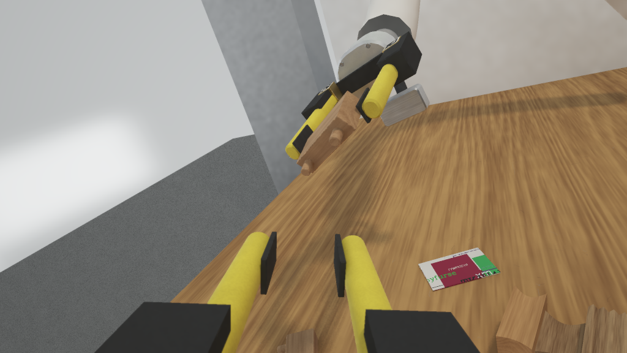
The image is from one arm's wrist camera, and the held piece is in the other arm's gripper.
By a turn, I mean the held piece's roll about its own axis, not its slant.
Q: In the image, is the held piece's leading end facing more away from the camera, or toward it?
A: Toward

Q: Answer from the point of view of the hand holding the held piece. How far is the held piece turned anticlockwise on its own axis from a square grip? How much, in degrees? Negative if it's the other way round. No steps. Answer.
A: -17
